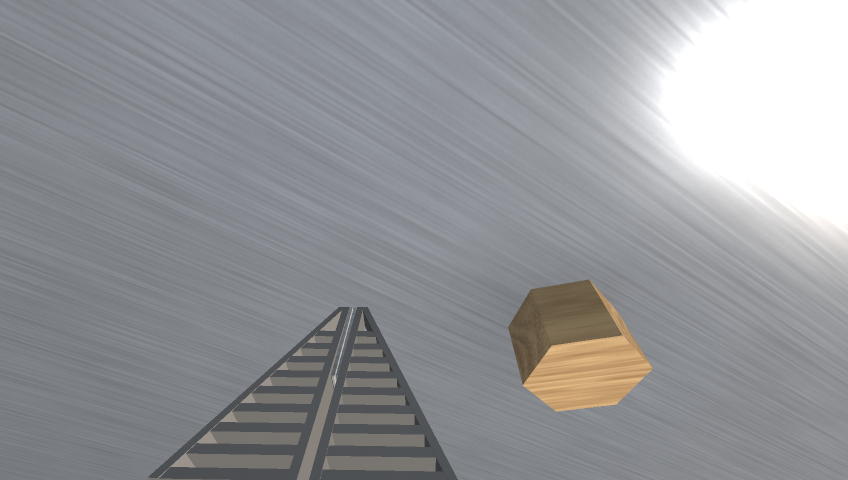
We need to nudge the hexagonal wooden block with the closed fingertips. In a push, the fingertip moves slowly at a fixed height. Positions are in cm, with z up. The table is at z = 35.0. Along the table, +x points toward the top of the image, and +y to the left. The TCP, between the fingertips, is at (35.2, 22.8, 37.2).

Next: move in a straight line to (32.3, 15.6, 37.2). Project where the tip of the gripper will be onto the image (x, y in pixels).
(565, 377)

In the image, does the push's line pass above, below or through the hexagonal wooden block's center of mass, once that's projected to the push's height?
Below it

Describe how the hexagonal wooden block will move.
It slides, and turns counterclockwise by about 30° (seen from above).
